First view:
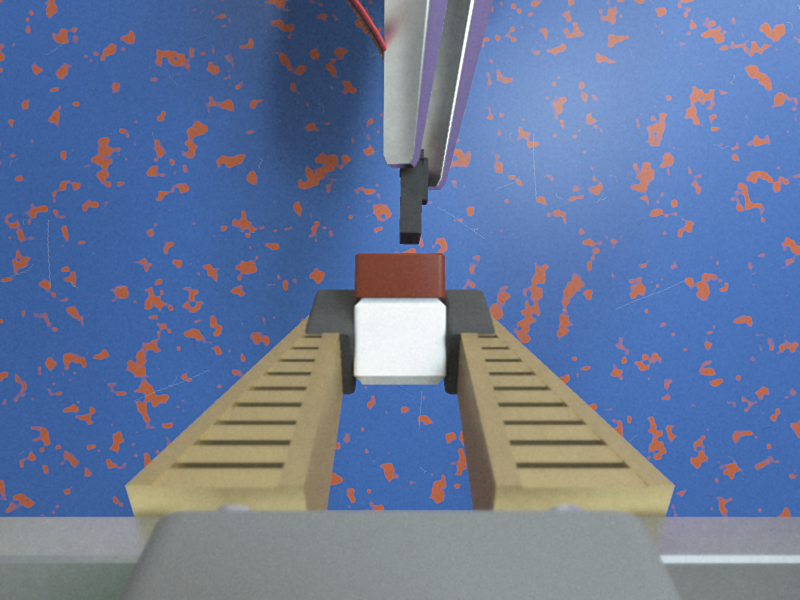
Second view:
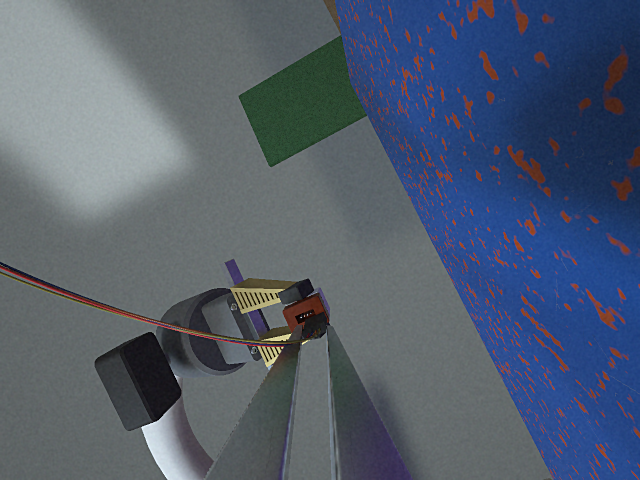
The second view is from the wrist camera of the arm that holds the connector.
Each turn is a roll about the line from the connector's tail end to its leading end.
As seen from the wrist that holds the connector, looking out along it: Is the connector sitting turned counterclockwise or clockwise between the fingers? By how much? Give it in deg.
26.7 degrees counterclockwise

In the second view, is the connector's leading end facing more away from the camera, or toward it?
Away
